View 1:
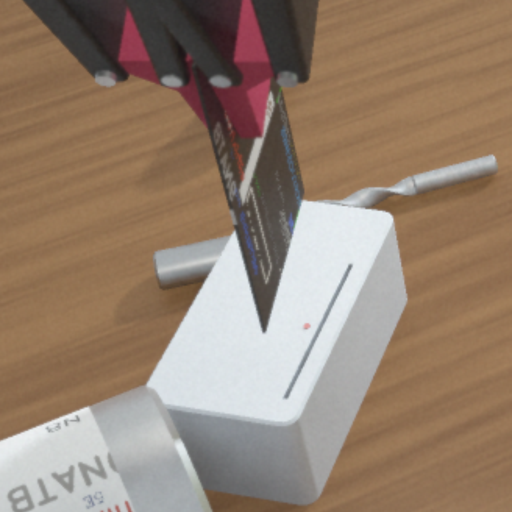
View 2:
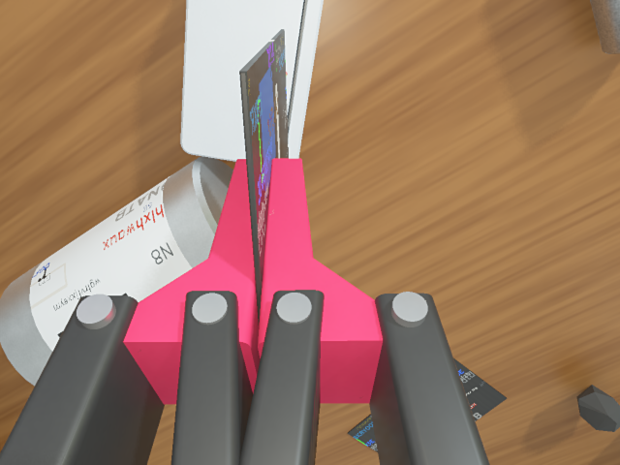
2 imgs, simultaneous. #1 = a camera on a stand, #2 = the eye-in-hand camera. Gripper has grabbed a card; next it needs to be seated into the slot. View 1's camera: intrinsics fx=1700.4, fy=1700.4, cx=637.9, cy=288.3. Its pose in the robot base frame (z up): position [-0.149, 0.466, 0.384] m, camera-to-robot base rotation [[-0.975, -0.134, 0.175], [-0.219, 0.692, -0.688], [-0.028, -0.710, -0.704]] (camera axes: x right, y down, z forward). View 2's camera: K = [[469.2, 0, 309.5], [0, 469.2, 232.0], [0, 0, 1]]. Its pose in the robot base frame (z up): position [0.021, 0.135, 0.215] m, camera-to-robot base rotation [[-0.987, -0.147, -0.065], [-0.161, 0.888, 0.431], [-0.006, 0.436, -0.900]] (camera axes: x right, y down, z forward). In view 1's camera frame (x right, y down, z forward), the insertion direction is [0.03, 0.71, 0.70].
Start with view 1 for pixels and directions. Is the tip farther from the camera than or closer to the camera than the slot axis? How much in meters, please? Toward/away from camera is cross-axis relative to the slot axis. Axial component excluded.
Closer, 0.0086 m

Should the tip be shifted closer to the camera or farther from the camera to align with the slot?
Farther

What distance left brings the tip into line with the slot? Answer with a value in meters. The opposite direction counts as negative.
-0.0048

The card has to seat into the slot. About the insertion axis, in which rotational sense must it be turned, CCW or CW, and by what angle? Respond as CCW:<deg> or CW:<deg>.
CW:10

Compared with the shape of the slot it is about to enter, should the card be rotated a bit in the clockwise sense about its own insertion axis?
Yes
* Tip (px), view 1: [284, 259]
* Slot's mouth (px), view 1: [319, 328]
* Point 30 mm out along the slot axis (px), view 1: [301, 252]
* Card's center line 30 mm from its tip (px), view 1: [264, 175]
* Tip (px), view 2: [286, 125]
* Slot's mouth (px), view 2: [294, 75]
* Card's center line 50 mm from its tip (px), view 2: [274, 182]
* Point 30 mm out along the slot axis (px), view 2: [291, 88]
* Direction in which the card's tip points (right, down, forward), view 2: [0.00, -0.45, 0.90]
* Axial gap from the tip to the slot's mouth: 0.0365 m
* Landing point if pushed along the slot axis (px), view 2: [291, 102]
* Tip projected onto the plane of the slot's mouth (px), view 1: [307, 353]

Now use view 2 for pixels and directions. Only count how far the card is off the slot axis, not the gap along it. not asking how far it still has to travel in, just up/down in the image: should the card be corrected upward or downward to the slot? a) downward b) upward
b

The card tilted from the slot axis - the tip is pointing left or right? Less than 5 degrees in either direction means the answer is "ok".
ok
